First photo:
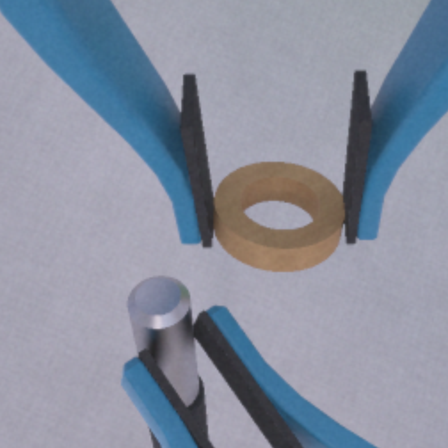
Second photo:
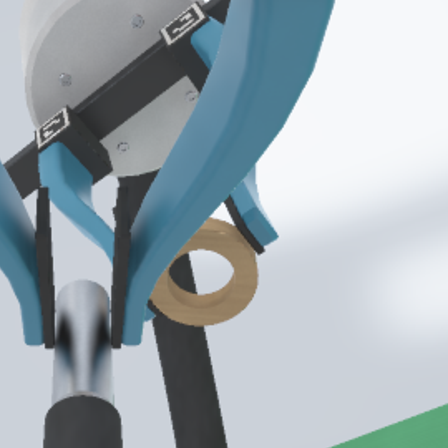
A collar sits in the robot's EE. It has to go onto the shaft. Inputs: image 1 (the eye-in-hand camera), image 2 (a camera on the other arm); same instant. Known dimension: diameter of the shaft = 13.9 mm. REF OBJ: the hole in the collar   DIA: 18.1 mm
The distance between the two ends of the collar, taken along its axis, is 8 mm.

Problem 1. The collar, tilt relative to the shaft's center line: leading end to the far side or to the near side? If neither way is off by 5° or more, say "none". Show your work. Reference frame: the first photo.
If it were straight, the collar would be seen about 39° from end-on
It's seen about 47° from end-on
Its back end leans 47 - 39 = 8° to the far side, so its leading end points to the near side
So: Near side

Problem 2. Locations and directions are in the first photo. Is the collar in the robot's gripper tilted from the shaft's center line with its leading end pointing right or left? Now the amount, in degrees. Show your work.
Leading end at x=277, y=226
10 mm back along its center line: x=281, y=194
If it were straight, that would be at x=278, y=198
The difference has a component of 3.3 px right
At about 4.46 px/mm, that's 3.3 / 4.46 = 0.7 mm
Its back end leans asin(0.7 / 10) = 4° that way, so its leading end points left
So: Left, 4°

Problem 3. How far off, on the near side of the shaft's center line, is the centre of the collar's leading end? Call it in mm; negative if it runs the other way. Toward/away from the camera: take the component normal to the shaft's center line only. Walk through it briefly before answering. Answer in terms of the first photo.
The first photo: leading end at x=277, y=226, shaft at x=158, y=296
The second photo: leading end at x=200, y=280, shaft at x=82, y=296
Let g be the gap along the axis, d the offset away from the first photo's camera, and s the offset to the right in the first photo
s ≈ 27.5 mm
In the first photo it looks 11.3 mm out along the axis: 0.56 g + 0.82 d - 0.12 s = 11.3
In the second photo it looks 4.5 mm out along the axis: 0.59 g - 0.66 d + 0.46 s = 4.5
Solving: g = 3.5 mm, d = 15.4 mm
So: -15.4

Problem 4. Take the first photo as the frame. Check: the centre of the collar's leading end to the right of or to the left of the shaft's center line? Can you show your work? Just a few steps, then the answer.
Leading end at x=277, y=226, shaft at x=158, y=296
Gap along the axis ≈ 3.5 mm
Pushed straight on, it lands at x=276, y=235
Its miss has a component of 121.0 px right
Scale that way ≈ 4.4 px/mm
Offset = 121.0 / 4.4 = 27.5 mm
So: Right
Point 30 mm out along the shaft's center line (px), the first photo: x=144, y=208
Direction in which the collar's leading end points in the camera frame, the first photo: [-0.10, 0.74, 0.66]
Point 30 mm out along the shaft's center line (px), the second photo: x=82, y=237
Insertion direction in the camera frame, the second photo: [0.00, 0.61, -0.79]
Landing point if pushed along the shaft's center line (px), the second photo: x=202, y=287
